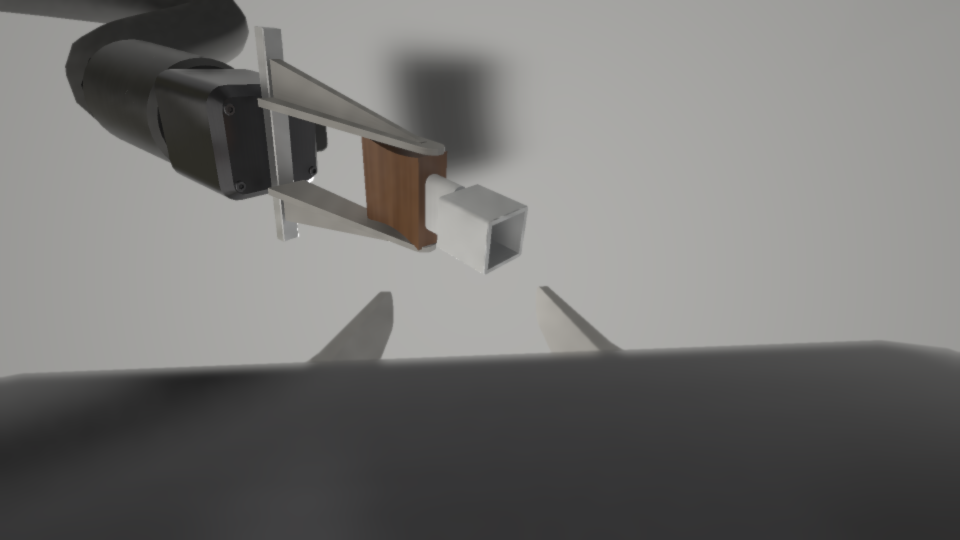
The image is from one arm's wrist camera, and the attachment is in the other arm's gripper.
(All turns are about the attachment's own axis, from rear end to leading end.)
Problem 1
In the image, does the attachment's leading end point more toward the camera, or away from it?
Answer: Toward
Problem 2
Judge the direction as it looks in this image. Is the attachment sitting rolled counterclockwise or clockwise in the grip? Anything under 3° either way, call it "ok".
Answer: Counterclockwise
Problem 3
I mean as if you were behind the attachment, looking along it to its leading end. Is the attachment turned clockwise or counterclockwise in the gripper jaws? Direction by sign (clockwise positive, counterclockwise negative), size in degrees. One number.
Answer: 5.1
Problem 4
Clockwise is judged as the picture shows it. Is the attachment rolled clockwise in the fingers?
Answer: No
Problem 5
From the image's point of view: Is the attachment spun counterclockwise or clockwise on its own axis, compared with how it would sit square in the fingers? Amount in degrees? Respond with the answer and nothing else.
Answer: Counterclockwise, 5.1°
